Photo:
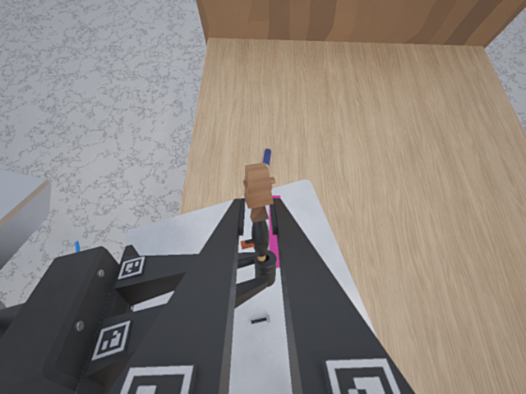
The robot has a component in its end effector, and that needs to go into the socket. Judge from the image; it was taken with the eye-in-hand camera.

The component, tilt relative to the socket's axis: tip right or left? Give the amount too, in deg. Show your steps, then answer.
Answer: Tip at (261, 258)
50 mm back along its center line: (258, 200)
If it were straight, that would be at (261, 200)
The difference has a component of 3.1 px left
At about 1.73 px/mm, that's 3.1 / 1.73 = 1.8 mm
Its rear end leans asin(1.8 / 50) = 2° that way, so its tip points right
So: Right, 2°
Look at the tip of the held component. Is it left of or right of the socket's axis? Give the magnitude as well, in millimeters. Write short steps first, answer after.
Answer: Tip at (261, 258), socket at (265, 257)
Gap along the axis ≈ 0.2 mm
Pushed straight in, it lands at (261, 258)
Its miss has a component of 4.0 px left
Scale that way ≈ 1.4 px/mm
Offset = 4.0 / 1.4 = 2.9 mm
So: Left, 2.9 mm
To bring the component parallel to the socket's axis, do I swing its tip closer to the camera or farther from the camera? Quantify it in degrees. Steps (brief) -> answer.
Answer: Tip at (261, 258)
50 mm back along its center line: (258, 200)
If it were straight, that would be at (261, 200)
The difference has a component of 0.4 px farther from the camera
At about 1.0 px/mm, that's 0.4 / 1.0 = 0.4 mm
Its rear end leans asin(0.4 / 50) = 0° that way
So: 0°
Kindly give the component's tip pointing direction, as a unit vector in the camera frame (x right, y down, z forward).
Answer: [0.03, 0.83, 0.56]
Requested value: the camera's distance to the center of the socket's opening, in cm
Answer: 15.7 cm
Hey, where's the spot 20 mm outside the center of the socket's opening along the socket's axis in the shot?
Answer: (265, 237)
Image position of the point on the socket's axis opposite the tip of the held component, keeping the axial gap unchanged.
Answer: (265, 257)
